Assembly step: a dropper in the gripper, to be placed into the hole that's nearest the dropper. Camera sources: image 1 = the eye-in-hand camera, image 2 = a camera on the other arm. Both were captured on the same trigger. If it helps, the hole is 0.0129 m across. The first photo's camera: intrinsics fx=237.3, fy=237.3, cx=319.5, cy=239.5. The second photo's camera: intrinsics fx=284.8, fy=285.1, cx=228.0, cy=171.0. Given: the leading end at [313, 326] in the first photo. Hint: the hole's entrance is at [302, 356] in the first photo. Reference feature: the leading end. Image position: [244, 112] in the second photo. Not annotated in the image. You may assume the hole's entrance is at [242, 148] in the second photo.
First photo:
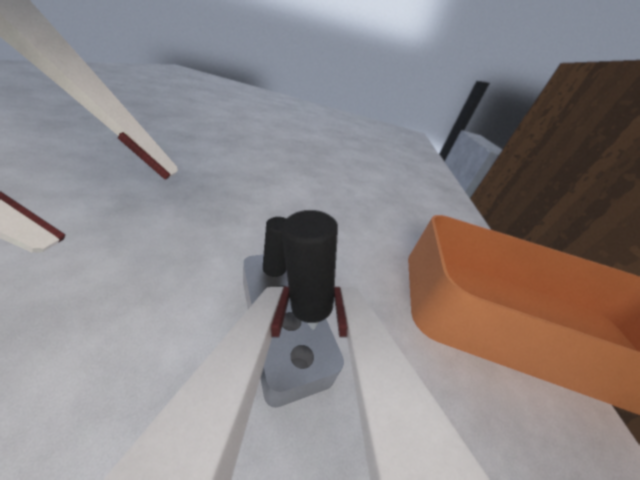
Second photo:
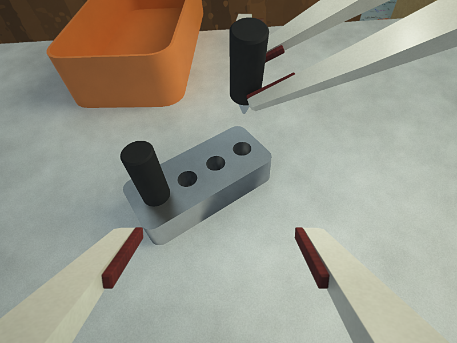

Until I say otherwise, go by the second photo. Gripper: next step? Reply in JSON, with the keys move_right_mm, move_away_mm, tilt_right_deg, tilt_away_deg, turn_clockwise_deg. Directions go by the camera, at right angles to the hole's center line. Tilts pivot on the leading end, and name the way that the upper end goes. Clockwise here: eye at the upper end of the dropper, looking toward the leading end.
{"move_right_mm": -1.9, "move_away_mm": -0.3, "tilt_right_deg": -3, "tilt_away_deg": 11, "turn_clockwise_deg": 0}
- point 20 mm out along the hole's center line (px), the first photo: [308, 336]
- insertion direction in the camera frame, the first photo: [-0.20, 0.77, 0.60]
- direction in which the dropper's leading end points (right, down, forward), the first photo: [0.00, 0.78, 0.62]
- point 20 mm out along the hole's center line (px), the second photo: [241, 127]
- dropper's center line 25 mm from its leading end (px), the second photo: [245, 82]
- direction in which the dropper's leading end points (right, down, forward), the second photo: [0.01, 0.45, 0.89]
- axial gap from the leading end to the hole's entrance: 31.9 mm
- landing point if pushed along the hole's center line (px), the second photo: [244, 148]
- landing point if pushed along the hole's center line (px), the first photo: [301, 360]
